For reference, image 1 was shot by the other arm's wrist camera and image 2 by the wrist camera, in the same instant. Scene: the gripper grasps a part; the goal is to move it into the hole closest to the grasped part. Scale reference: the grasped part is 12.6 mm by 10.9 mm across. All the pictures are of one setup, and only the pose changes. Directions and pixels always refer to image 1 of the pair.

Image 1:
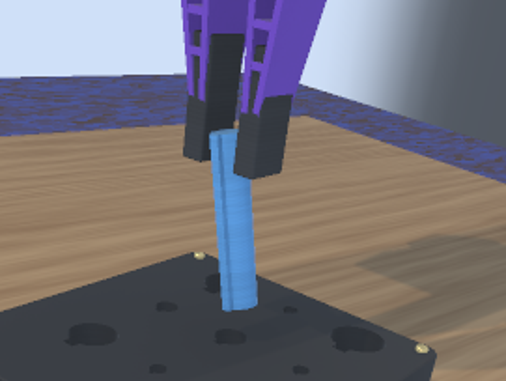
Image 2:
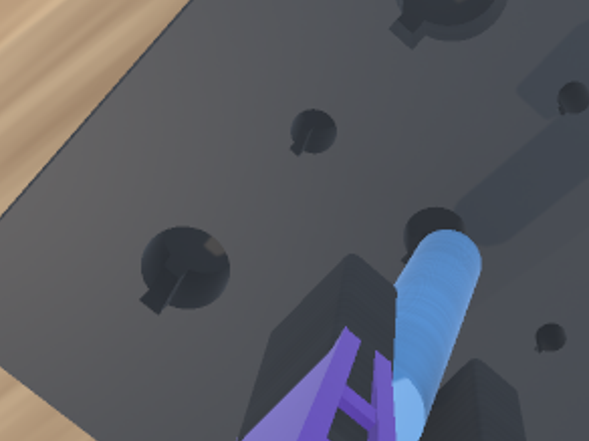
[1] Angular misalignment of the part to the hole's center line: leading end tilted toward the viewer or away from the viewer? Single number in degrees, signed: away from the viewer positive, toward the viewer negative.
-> -5
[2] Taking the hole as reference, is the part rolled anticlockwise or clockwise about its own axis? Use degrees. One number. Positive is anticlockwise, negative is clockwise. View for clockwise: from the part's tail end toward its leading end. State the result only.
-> 0
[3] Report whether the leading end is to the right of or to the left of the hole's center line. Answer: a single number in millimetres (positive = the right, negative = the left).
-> 1.7
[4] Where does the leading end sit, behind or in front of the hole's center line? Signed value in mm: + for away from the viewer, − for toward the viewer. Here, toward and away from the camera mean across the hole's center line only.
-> 0.7
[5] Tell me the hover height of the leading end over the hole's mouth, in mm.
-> 11.5 mm

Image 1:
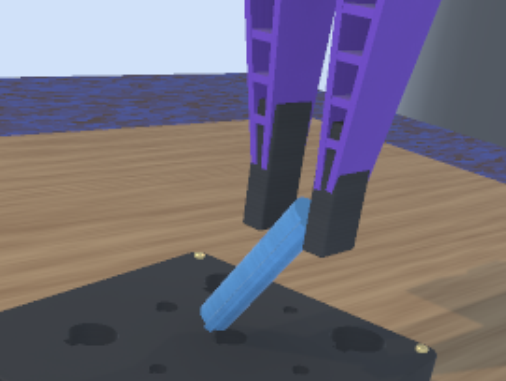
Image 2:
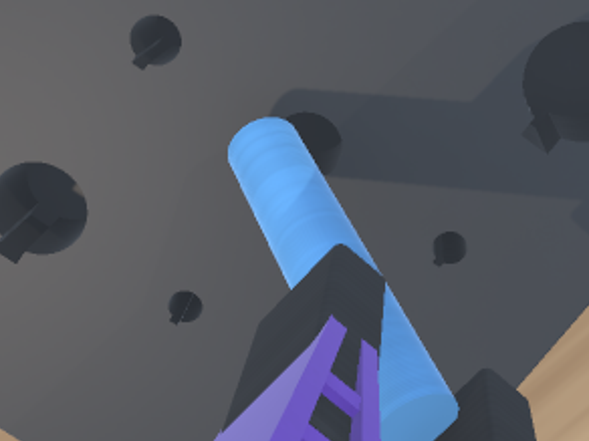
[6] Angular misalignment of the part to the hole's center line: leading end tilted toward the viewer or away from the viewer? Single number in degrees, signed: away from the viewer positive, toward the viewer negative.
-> 23
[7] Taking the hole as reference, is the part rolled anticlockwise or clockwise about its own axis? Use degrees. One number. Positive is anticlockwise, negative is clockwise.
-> 25
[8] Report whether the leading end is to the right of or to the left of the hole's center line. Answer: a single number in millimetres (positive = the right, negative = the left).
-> -5.8
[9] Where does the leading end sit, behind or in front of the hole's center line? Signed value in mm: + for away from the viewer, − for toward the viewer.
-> 1.6
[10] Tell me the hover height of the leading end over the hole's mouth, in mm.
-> 5.7 mm

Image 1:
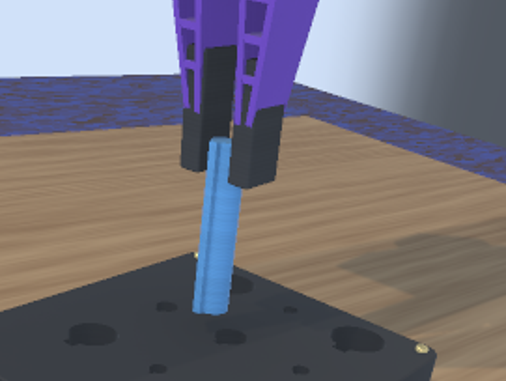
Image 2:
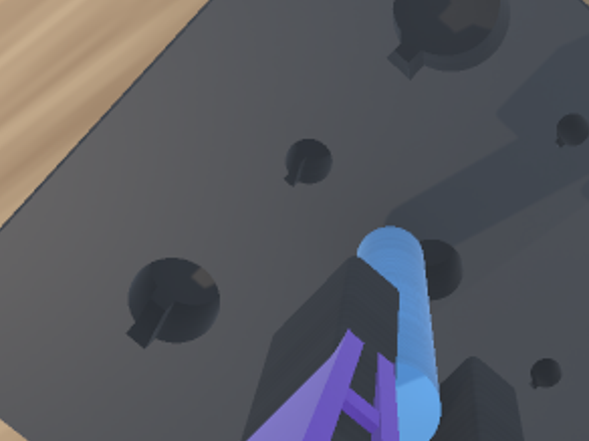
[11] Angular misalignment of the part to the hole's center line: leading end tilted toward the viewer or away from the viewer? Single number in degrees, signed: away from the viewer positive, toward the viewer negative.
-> -4
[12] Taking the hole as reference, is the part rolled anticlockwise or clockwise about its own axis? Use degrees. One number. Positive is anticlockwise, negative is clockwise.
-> -2
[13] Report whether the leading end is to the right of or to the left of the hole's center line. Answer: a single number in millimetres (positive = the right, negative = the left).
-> -7.5
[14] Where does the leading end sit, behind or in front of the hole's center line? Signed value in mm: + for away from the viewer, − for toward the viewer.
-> 4.1
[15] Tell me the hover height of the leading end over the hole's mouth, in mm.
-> 7.2 mm

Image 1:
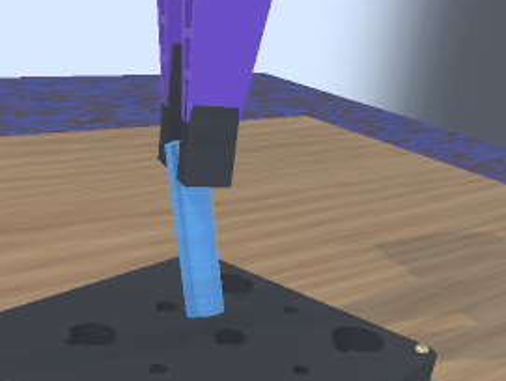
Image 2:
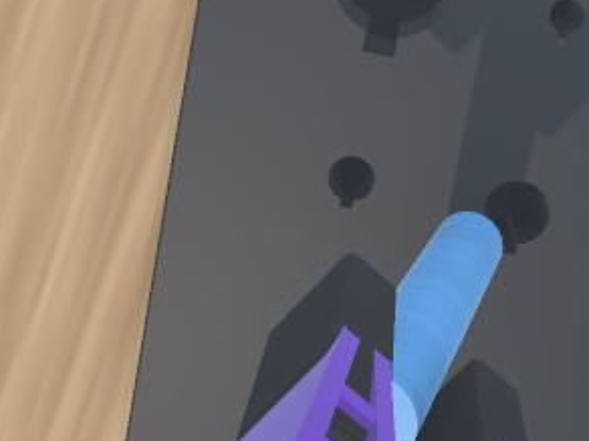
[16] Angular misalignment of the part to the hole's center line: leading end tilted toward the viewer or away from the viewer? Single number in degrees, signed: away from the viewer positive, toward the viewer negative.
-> -8
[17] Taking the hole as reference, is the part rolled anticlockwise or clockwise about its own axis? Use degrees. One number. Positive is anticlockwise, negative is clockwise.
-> -10
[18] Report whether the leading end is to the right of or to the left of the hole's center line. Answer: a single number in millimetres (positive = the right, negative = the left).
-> -8.5
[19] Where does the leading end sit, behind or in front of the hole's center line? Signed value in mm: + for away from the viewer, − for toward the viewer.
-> 1.1
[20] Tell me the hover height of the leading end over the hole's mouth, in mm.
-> 7.3 mm

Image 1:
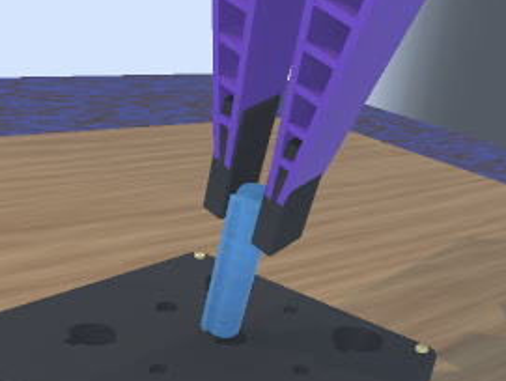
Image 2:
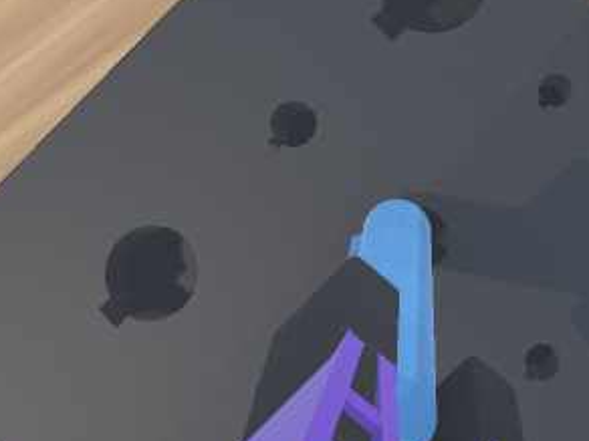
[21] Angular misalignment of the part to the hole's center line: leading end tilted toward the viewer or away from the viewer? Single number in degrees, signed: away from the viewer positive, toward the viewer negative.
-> 21
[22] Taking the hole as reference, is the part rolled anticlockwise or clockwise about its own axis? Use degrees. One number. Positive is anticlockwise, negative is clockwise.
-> -29
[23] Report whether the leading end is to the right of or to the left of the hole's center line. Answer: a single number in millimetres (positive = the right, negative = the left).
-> -2.9
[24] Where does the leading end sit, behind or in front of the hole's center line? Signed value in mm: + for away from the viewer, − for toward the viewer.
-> 1.1
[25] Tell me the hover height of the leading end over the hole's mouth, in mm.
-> 3.1 mm

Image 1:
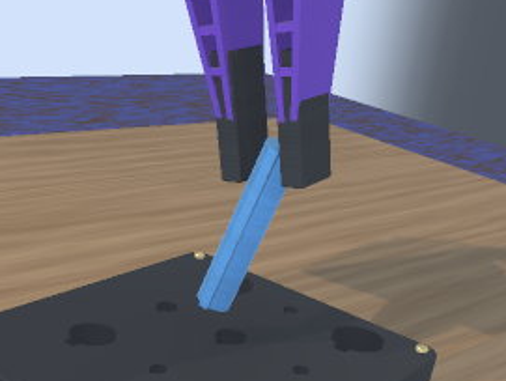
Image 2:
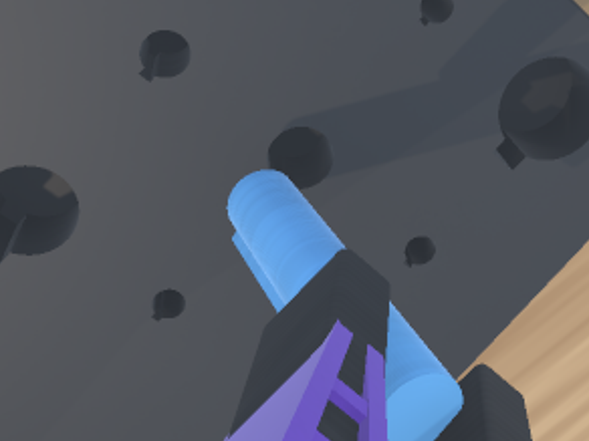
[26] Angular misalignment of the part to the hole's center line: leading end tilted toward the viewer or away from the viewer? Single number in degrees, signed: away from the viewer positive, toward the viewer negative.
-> 3
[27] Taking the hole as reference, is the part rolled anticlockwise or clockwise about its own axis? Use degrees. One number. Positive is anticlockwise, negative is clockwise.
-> 11
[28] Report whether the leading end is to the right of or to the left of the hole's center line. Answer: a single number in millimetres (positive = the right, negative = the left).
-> -6.8
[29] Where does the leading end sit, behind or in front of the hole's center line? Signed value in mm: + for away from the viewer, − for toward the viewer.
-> -2.6
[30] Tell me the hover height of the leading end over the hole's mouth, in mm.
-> 12.7 mm
